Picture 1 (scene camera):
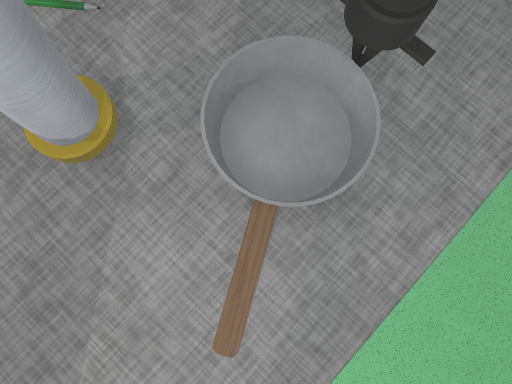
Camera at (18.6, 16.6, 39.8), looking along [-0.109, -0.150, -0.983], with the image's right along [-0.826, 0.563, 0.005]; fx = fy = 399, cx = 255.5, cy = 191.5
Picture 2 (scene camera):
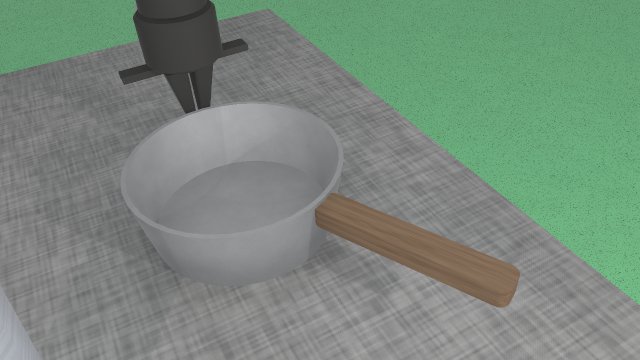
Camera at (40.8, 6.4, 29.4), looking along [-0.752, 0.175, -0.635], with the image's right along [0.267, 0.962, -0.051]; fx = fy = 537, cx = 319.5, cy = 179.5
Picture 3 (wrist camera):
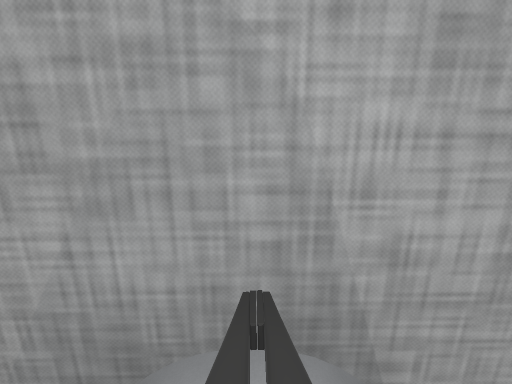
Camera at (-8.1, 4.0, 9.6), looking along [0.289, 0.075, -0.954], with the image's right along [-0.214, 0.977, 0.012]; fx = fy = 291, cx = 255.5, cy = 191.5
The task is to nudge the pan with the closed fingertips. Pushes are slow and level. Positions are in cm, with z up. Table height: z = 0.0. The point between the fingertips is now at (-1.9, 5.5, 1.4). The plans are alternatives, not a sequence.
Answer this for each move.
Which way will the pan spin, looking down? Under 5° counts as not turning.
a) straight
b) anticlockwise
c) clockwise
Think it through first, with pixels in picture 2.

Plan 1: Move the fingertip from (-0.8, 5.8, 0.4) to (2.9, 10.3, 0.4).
Center of mass: (248, 200)
Path: (210, 151) to (265, 165)
Looking along the push, its line passes 6.1 cm left of the center of mass.
Pushing on the left turns it clockwise.
Answer: c

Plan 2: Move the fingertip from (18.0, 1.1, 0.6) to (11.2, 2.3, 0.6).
Center of mass: (248, 200)
Path: (169, 328) to (180, 250)
Looking along the push, its line passes 5.2 cm left of the center of mass.
Pushing on the left turns it clockwise.
Answer: c

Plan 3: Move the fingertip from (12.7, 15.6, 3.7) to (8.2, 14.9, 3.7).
Center of mass: (248, 200)
Path: (357, 192) to (329, 159)
Looking along the push, its line passes 6.9 cm right of the center of mass.
Pushing on the right turns it counterclockwise.
Answer: b
